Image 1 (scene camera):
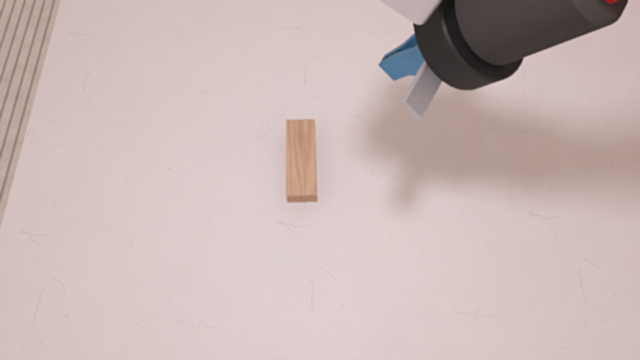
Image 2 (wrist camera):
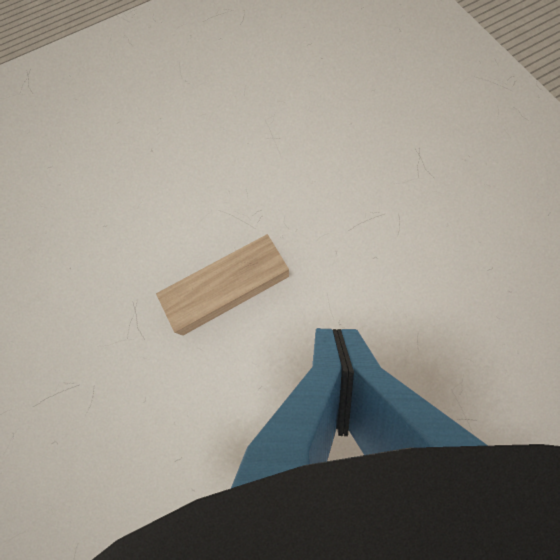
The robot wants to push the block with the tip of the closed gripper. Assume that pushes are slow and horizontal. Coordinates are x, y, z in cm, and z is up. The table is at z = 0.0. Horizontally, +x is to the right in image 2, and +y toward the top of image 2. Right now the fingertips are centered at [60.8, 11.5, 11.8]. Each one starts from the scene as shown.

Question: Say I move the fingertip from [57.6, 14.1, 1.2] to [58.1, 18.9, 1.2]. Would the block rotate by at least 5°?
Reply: Yes

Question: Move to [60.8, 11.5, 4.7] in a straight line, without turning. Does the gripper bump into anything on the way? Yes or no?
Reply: No

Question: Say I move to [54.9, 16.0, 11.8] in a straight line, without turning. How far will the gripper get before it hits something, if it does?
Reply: All the way
